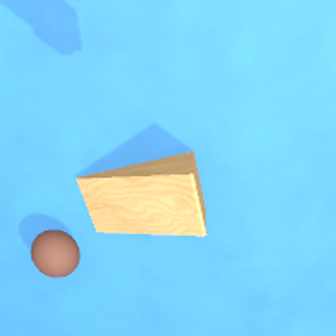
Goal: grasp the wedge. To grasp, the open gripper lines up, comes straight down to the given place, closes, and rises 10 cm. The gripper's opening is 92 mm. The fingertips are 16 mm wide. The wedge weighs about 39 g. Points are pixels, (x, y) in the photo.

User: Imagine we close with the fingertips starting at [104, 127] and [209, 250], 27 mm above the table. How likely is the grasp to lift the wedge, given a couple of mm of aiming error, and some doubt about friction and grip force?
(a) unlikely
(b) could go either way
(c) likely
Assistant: b
